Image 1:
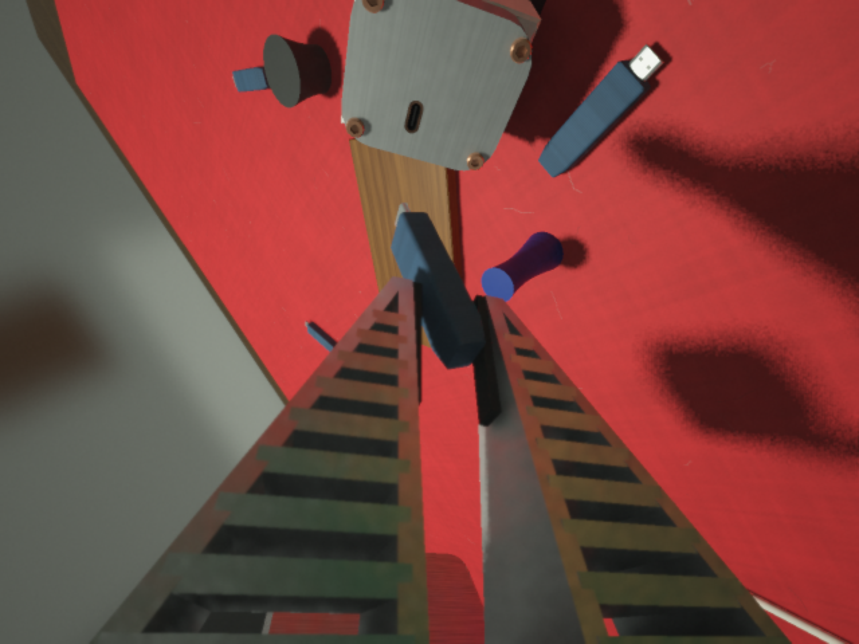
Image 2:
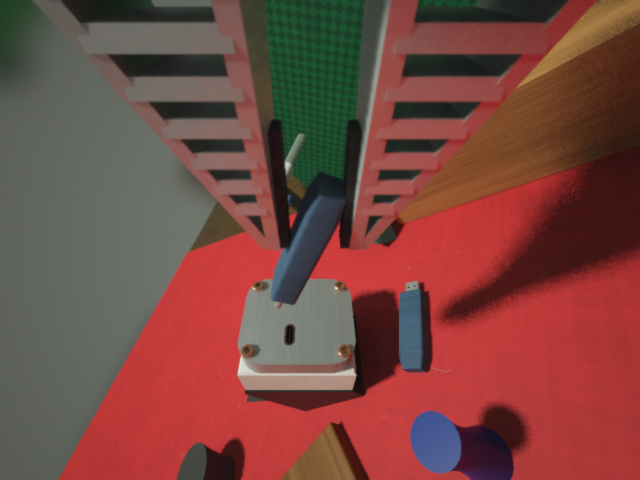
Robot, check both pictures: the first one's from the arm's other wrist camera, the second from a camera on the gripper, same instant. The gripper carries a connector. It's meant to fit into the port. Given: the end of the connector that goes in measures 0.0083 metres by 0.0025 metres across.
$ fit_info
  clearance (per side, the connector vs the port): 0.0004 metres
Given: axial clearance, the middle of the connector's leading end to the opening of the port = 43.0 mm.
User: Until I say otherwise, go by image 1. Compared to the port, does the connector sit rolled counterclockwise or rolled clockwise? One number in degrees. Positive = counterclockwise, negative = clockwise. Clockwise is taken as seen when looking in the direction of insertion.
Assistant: 0

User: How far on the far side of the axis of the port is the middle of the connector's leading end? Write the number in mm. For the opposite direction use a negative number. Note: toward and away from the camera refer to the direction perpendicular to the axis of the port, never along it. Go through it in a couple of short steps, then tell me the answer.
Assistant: Image 1: leading end at [400, 214], port at [413, 117]
Image 2: leading end at [278, 298], port at [289, 334]
Let g be the gap along the axis, d the offset away from image 1's camera, and s the offset to the right in image 1
s ≈ -2.0 mm
In image 1 it looks 24.4 mm out along the axis: 0.4 g + 0.92 d + 0.02 s = 24.4
In image 2 it looks 12.3 mm out along the axis: 0.45 g - 0.89 d - 0.01 s = 12.3
Solving: g = 42.9 mm, d = 7.9 mm
Answer: 7.9

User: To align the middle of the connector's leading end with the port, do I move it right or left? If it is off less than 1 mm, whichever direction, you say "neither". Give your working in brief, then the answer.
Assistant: Leading end at [400, 214], port at [413, 117]
Gap along the axis ≈ 43.0 mm
Pushed straight in, it lands at [406, 139]
Its miss has a component of 5.8 px left
Scale that way ≈ 2.91 px/mm
Offset = 5.8 / 2.91 = 2.0 mm
Answer: Right

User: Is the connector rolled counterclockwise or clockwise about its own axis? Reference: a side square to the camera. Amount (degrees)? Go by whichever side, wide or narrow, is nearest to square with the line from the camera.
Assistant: Clockwise, 33 degrees

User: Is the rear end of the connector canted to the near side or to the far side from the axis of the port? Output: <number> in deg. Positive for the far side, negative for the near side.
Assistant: 2

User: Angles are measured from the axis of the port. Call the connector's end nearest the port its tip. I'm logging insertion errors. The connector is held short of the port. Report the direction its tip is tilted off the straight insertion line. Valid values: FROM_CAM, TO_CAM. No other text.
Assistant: TO_CAM

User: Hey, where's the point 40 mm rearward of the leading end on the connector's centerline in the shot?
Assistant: [451, 325]

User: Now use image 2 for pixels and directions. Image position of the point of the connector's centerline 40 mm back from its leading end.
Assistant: [318, 213]

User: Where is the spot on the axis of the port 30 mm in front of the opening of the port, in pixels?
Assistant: [284, 299]

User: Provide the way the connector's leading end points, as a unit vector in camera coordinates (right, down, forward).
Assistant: [-0.34, 0.67, 0.66]

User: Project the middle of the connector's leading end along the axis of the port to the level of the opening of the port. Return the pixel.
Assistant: [287, 351]

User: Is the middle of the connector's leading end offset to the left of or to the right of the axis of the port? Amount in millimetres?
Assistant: Left, 2.2 mm

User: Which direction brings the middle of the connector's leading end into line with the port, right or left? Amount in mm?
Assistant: Right, 2.2 mm
